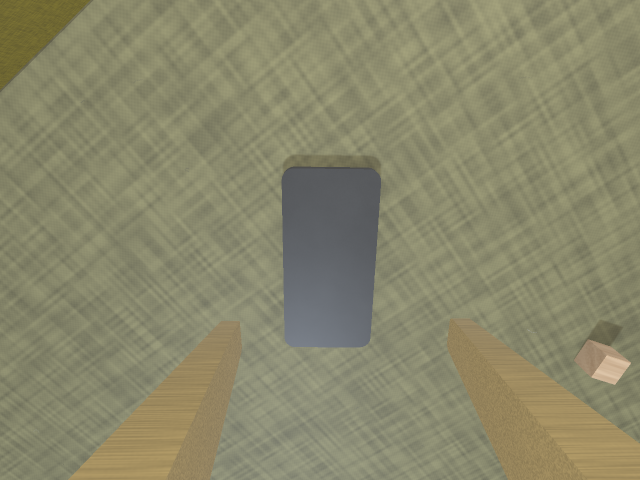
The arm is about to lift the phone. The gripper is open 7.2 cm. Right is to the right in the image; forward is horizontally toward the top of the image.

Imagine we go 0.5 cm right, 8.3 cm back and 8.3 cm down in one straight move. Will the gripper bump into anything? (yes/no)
no
